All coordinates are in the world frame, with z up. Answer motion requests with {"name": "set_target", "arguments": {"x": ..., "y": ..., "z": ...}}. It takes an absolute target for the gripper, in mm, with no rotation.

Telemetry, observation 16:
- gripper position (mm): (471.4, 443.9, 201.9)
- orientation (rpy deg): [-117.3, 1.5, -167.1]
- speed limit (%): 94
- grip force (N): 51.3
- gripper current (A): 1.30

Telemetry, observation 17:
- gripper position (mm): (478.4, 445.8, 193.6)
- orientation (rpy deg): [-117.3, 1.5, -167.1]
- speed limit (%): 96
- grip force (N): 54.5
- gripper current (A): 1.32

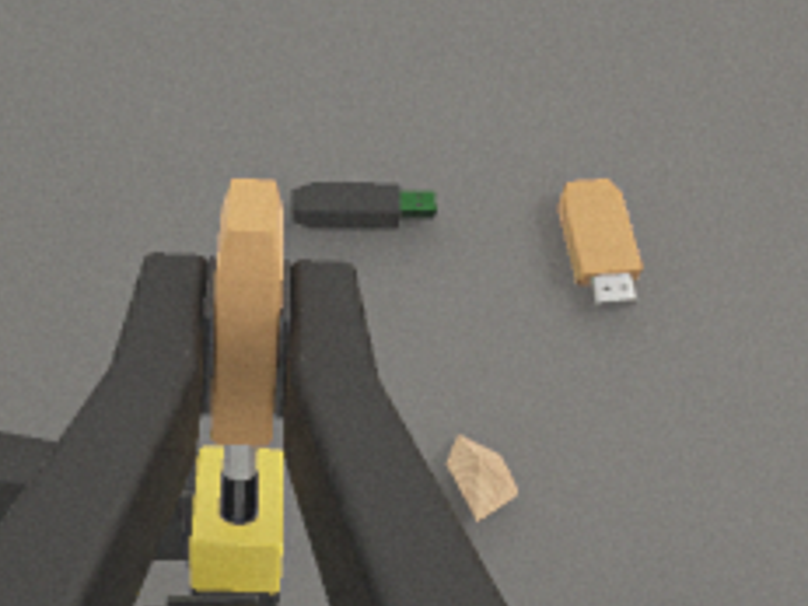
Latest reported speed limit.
96%

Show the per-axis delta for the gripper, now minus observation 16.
(7.0, 1.9, -8.3)
